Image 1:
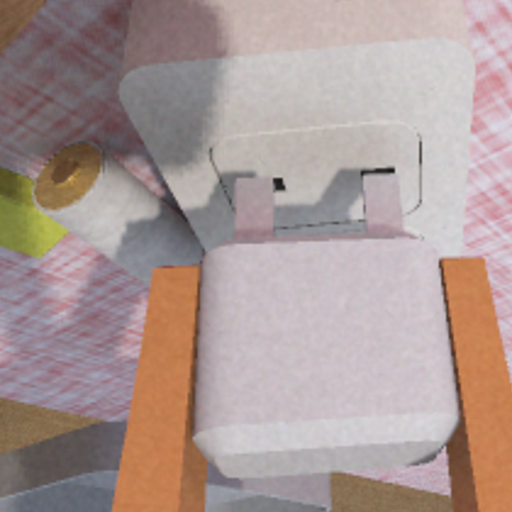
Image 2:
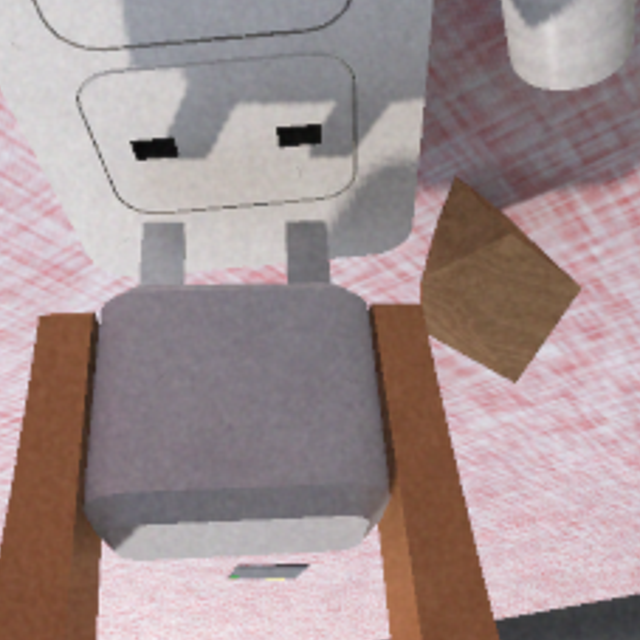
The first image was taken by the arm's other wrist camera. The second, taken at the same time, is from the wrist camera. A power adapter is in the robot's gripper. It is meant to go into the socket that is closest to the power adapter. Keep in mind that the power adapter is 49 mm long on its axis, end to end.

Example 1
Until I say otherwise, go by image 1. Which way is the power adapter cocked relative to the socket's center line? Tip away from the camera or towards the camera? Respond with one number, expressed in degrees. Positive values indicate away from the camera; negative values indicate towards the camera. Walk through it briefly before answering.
Tip at x=318, y=180
30 mm back along its center line: x=325, y=335
If it were straight, that would be at x=323, y=334
The difference has a component of 1.4 px away from the camera
At about 2.62 px/mm, that's 1.4 / 2.62 = 0.5 mm
Its tail end leans asin(0.5 / 30) = 1° that way, so its tip points towards the camera
Answer: -1
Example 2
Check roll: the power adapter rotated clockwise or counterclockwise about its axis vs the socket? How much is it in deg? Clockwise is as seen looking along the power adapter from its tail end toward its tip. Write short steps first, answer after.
Across its tip, its midline runs from x=237, y=182 to x=396, y=178
Matched to the socket, that would run from x=239, y=188 to x=396, y=172
So it's rolled about 7° clockwise
Answer: clockwise, 7°
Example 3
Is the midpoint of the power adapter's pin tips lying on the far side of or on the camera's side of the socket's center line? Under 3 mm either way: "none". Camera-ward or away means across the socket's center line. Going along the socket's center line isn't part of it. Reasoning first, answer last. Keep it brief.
Image 1: tip at x=318, y=180, socket at x=322, y=180
Image 2: tip at x=235, y=227, socket at x=227, y=142
Let g be the gap along the axis, d the offset away from image 1's camera, and s the offset to the right in image 1
s ≈ -0.9 mm
In image 1 it looks 0.0 mm out along the axis: 0.8 g + 0.6 d = 0.0
In image 2 it looks 13.1 mm out along the axis: 0.73 g - 0.68 d + 0.01 s = 13.1
Solving: g = 8.0 mm, d = -10.7 mm
Answer: camera's side
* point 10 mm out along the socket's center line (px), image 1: x=324, y=222
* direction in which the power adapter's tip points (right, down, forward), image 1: [-0.09, -0.88, 0.48]
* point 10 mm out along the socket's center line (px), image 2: x=228, y=193
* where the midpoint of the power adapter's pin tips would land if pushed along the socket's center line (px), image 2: x=234, y=187
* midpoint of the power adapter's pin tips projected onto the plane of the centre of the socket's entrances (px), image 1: x=316, y=145
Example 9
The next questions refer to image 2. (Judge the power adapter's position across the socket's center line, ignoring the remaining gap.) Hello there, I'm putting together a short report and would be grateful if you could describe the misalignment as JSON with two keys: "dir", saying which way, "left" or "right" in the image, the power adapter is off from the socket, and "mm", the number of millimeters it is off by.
{"dir": "right", "mm": 0.9}
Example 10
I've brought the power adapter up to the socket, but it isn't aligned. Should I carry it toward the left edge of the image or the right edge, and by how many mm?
The left edge, 0.9 mm
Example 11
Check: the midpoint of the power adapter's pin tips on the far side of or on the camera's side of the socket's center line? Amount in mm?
far side, 10.6 mm
